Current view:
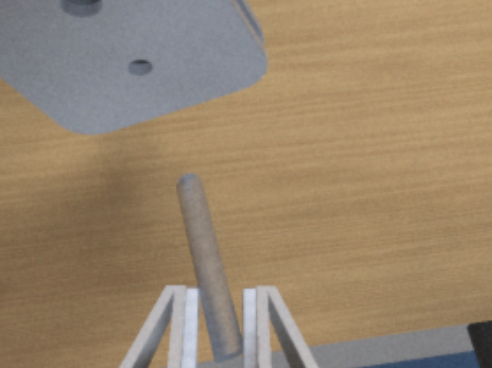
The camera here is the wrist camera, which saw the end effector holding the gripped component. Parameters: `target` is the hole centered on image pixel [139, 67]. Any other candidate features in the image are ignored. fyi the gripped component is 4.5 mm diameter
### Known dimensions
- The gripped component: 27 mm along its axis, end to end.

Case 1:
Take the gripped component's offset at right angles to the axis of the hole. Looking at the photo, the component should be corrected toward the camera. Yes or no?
No
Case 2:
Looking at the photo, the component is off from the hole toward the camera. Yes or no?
Yes
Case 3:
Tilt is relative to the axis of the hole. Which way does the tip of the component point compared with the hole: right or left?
Left
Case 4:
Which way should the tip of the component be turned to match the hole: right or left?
Right
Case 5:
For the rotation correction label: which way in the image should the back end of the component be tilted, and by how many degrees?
Left, 10.6°
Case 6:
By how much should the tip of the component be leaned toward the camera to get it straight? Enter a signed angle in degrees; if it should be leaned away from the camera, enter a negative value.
-3.4°
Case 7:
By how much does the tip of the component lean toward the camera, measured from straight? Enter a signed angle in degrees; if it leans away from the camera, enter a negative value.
3.4°
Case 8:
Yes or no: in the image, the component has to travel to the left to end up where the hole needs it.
Yes
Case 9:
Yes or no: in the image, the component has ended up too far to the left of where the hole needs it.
No
